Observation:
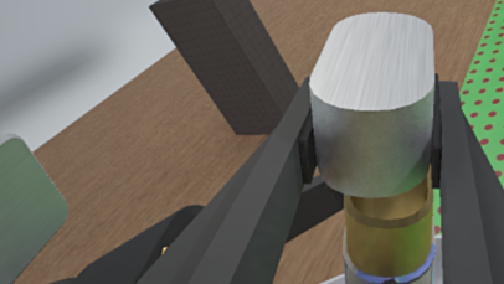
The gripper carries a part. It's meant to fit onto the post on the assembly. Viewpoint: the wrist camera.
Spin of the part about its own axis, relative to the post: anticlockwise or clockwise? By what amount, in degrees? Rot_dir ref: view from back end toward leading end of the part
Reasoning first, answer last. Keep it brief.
Across its leading end, its midline runs from [328, 125] to [430, 129]
Matched to the post, that would run from [328, 127] to [430, 127]
So it's rolled about 2° clockwise
Answer: 2° clockwise

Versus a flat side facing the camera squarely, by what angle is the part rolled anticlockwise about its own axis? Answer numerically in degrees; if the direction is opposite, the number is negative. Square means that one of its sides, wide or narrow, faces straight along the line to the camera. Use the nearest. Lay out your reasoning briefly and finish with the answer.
Across its leading end, its midline runs from [328, 125] to [430, 129]
Square to the camera, that would run from [328, 129] to [430, 125]
So it's rolled about 6° clockwise
Answer: -6

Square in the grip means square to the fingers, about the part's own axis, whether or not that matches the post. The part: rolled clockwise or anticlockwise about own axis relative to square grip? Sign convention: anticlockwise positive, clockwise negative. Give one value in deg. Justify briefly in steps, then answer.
Across its leading end, its midline runs from [328, 125] to [430, 129]
Square in the fingers, that would run from [329, 125] to [430, 129]
So it's rolled about 0°
Answer: 0

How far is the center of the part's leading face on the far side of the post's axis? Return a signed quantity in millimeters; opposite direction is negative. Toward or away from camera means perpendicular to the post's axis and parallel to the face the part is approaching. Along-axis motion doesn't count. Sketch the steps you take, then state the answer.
Leading end at [379, 127], post at [390, 161]
Gap along the axis ≈ 11.8 mm
Pushed straight on, it lands at [380, 164]
Its miss has a component of 2.7 px nearer to the camera
Scale that way ≈ 2.66 px/mm
Offset = 2.7 / 2.66 = 1.0 mm
Answer: -1.0

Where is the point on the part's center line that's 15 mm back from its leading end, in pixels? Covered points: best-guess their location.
[378, 75]

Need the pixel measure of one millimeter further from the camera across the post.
2.6
